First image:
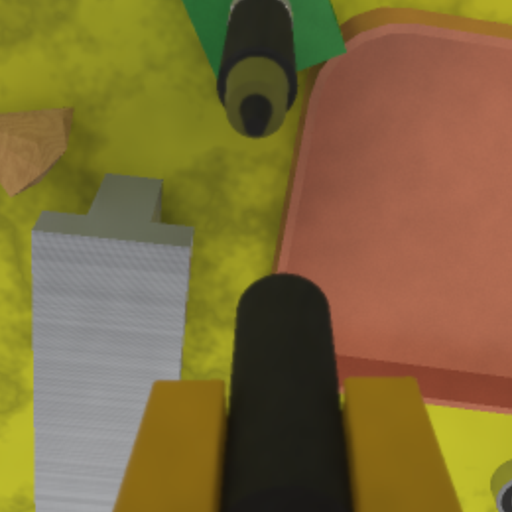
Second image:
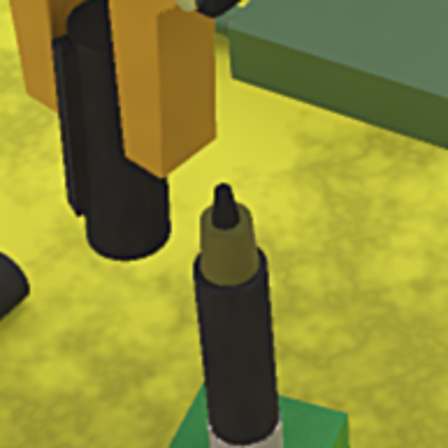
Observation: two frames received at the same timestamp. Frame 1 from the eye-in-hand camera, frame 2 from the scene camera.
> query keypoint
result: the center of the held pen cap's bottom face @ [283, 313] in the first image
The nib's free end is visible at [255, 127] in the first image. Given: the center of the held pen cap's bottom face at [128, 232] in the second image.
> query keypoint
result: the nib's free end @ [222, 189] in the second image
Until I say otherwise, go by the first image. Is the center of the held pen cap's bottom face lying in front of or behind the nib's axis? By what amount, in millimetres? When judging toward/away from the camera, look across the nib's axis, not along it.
24.5 mm behind

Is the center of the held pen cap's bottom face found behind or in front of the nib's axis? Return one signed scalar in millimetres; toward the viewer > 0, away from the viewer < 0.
-24.5

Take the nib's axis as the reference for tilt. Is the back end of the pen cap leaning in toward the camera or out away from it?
toward

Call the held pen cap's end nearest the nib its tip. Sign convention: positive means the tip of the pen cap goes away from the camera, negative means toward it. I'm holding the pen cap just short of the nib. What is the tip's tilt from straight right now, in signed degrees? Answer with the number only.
3
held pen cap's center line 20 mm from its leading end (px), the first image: [284, 394]
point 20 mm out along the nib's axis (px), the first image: [252, 183]
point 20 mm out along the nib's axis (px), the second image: [215, 105]
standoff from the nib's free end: 11.7 mm
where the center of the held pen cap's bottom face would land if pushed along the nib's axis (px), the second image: [135, 281]
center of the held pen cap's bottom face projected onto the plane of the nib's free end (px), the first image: [282, 273]

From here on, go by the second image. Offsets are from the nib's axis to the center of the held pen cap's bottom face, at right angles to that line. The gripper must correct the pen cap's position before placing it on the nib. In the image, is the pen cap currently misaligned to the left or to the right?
To the left

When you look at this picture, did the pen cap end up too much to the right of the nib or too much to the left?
left
